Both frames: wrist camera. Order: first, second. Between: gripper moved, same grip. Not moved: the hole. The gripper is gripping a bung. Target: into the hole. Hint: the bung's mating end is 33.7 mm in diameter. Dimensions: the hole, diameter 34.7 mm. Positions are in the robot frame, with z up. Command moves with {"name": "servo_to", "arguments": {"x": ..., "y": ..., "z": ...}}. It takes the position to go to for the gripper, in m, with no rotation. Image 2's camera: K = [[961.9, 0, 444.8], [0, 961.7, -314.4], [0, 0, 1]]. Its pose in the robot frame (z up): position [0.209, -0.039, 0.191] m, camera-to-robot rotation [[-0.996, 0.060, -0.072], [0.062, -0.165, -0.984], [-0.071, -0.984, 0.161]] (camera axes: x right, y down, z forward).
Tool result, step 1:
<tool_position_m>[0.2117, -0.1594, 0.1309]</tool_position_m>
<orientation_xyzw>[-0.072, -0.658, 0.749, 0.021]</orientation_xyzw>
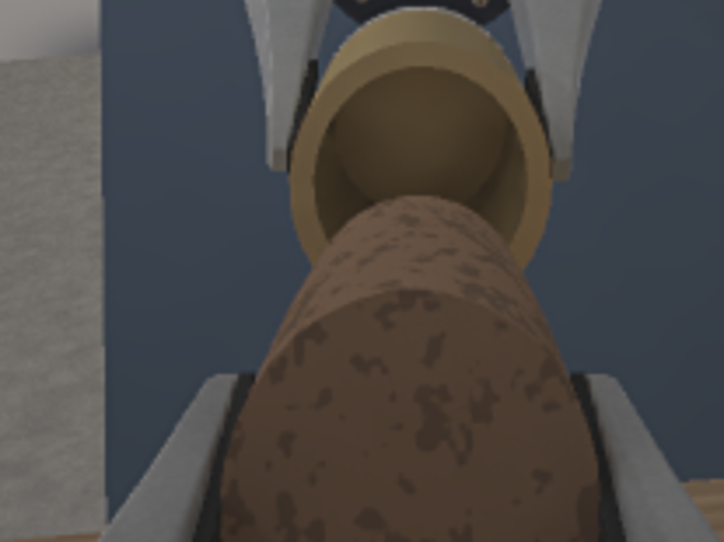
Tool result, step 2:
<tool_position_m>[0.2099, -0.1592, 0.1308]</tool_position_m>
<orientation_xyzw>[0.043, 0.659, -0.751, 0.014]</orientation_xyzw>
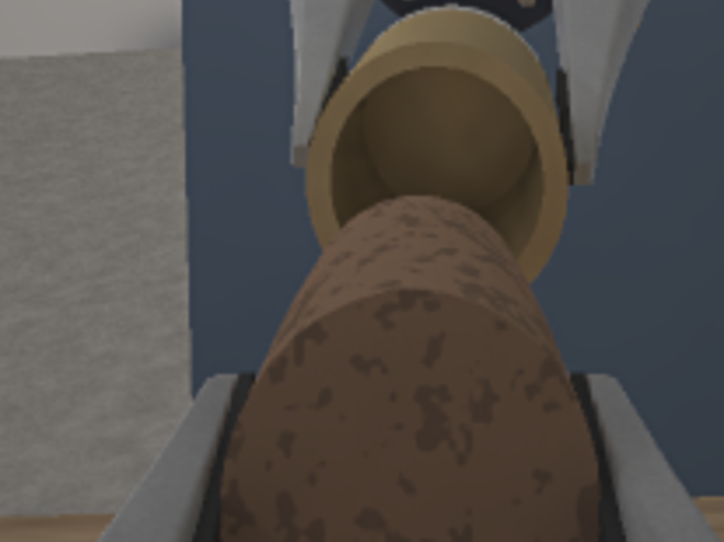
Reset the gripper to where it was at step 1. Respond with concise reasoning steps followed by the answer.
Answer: Now at [0.2099, -0.1592, 0.1308]
Move by [0.0018, -0.0002, 0.0001]
x: 0.2099 + 0.0018 = 0.2117
y: -0.1592 - 0.0002 = -0.1594
z: 0.1308 + 0.0001 = 0.1309
=> {"name": "servo_to", "arguments": {"x": 0.2117, "y": -0.1594, "z": 0.1309}}
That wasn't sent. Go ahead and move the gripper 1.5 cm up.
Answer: {"name": "servo_to", "arguments": {"x": 0.2099, "y": -0.1592, "z": 0.1458}}
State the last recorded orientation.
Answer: [0.043, 0.659, -0.751, 0.014]
